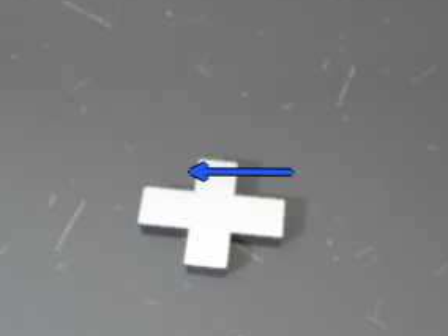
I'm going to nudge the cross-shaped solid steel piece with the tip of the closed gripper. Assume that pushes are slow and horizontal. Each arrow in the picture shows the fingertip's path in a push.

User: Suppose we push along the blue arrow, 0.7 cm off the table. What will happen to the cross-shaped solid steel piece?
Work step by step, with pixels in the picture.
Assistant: The push goes from (290, 172) to (192, 171).
In the picture, it goes mostly left.
The center of mass is at (212, 217).
The push's line passes above the center of mass.
Pushing left, above the center of mass, turns it counterclockwise.
Answer: It slides, and turns counterclockwise by about 40° (seen from above).
